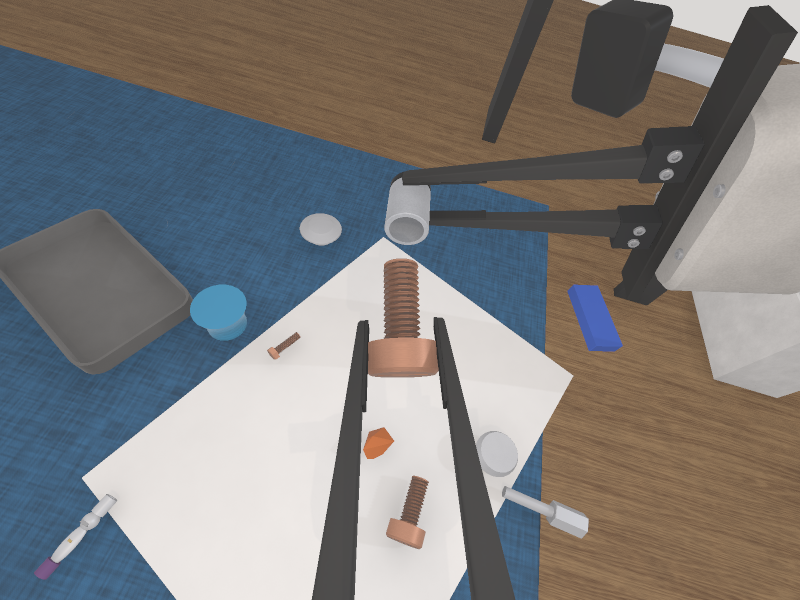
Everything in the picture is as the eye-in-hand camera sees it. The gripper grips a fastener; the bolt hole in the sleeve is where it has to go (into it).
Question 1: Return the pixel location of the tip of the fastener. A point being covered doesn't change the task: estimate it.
[400, 264]
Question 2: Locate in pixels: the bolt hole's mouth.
[406, 230]
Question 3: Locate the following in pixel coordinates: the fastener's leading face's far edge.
[399, 270]
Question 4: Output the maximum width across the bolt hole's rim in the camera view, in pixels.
35
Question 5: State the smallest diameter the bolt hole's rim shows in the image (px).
25
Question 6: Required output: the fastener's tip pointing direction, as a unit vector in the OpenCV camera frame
[-0.02, -0.96, 0.29]
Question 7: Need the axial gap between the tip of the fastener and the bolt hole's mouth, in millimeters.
18.4
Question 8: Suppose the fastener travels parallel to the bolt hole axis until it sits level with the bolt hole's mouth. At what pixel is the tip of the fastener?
[403, 235]
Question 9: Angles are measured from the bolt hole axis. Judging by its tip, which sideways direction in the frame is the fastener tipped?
Left
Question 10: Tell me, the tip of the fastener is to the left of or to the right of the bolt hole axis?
Left
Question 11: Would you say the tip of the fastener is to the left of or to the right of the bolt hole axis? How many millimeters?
1.0 mm left
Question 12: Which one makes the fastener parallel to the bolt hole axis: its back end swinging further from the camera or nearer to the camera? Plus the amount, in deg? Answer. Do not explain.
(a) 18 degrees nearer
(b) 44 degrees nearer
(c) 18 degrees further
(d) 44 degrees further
a
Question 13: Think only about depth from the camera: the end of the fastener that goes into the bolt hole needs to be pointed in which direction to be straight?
Away from the camera
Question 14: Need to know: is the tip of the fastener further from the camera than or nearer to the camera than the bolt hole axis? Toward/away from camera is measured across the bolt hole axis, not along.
Further
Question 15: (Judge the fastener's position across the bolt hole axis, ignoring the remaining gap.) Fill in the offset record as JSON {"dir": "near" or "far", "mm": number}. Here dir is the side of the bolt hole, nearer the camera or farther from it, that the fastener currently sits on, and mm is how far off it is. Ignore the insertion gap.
{"dir": "far", "mm": 3.5}
